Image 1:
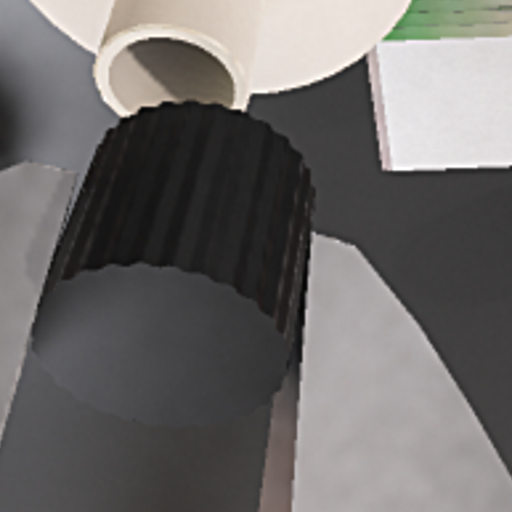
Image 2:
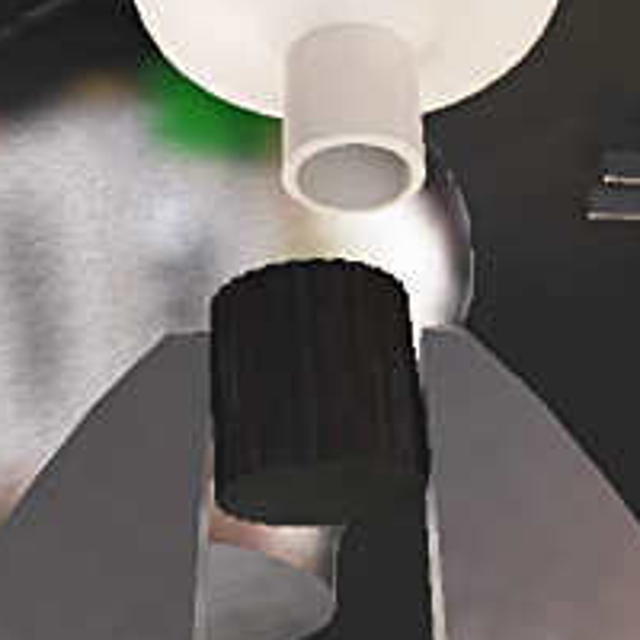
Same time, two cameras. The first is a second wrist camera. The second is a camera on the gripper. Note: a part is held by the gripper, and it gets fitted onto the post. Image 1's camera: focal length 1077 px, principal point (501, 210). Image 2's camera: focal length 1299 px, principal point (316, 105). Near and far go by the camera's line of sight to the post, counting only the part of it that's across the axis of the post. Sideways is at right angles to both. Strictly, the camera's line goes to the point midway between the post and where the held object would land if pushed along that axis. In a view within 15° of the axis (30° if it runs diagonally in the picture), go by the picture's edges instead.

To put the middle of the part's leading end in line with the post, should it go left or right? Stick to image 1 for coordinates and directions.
Left
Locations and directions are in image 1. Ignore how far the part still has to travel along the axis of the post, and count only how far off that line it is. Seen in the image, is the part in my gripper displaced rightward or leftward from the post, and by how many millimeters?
Rightward, 4 mm
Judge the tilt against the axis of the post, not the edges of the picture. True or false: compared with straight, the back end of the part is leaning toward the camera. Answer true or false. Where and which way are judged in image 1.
true
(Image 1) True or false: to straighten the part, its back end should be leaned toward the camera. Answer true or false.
false
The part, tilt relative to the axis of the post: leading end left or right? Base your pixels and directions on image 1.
Right
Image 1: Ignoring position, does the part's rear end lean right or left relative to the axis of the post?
Left
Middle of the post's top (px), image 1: (172, 85)
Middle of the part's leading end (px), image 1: (205, 187)
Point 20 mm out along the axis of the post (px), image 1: (131, 258)
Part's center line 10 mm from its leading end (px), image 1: (182, 275)
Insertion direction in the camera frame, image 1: [-0.04, -0.74, 0.67]
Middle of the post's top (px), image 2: (353, 178)
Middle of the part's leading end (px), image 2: (309, 303)
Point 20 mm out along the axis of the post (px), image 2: (360, 368)
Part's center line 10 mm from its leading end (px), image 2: (317, 409)
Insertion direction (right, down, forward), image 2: [-0.01, -0.79, 0.62]
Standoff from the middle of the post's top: 1.3 cm
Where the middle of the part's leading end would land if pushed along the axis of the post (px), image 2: (308, 189)
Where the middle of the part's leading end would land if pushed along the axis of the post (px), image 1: (225, 85)
